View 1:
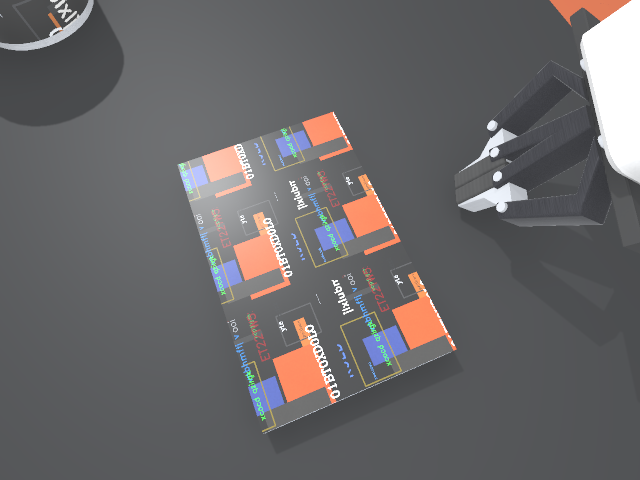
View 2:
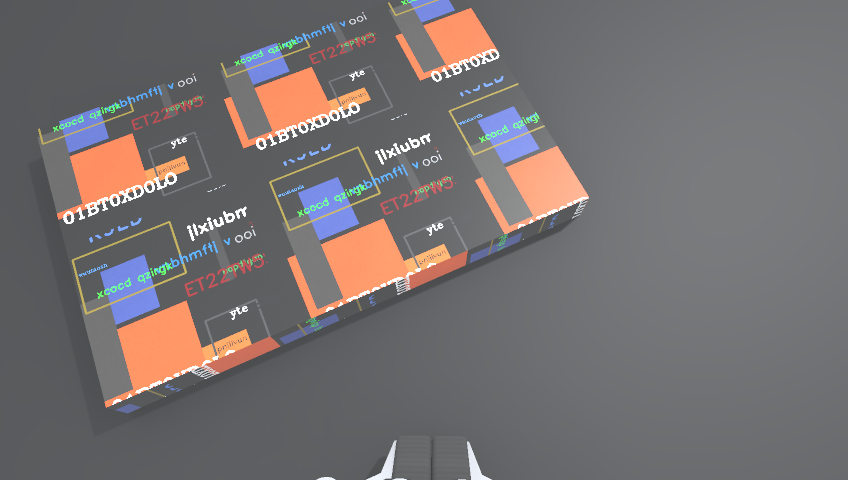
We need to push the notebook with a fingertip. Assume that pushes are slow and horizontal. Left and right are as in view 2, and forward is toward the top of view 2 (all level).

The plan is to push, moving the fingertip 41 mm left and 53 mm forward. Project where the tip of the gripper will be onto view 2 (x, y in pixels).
(281, 261)

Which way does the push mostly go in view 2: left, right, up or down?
up

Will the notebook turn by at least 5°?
Yes
